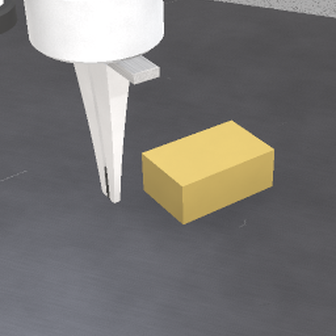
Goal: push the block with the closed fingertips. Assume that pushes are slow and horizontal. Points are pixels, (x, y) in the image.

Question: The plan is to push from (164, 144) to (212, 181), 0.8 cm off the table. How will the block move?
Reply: It slides along with almost no turn.
